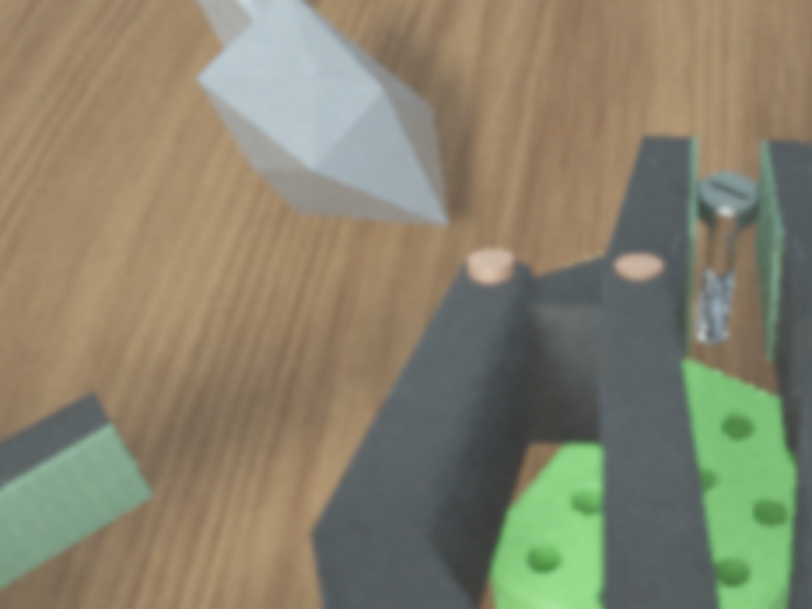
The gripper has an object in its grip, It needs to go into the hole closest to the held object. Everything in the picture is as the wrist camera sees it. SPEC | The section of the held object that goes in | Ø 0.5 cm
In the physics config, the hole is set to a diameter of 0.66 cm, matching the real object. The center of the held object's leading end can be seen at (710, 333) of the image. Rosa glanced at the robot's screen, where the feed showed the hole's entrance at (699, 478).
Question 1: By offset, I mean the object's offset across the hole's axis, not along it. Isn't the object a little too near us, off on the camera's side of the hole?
Yes

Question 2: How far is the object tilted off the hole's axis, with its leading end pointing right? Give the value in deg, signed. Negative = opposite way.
-2

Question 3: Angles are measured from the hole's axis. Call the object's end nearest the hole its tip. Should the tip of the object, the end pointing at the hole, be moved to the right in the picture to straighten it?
Yes

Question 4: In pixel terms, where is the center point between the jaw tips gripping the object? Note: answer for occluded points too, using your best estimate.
(726, 191)

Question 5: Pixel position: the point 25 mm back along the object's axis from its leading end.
(725, 215)

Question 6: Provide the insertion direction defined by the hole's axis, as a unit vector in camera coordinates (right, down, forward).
[0.01, 0.71, 0.70]

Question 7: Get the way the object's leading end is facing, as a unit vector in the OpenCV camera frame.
[-0.04, 0.71, 0.71]

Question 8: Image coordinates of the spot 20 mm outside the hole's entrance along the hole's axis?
(704, 411)

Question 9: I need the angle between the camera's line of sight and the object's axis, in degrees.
44°

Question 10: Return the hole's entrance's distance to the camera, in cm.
22.5 cm

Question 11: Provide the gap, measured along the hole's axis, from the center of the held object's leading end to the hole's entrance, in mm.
44.6 mm

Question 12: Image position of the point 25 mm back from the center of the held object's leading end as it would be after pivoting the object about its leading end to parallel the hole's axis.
(718, 214)

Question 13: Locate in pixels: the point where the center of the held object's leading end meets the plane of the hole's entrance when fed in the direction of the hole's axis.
(699, 498)
